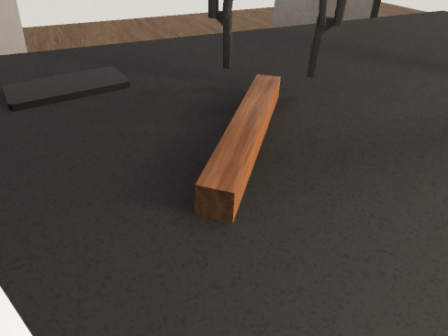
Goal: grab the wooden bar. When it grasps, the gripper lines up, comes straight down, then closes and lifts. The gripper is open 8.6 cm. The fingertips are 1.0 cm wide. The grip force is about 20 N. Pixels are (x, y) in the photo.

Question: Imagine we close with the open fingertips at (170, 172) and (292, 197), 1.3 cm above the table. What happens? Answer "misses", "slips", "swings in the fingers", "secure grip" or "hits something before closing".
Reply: secure grip
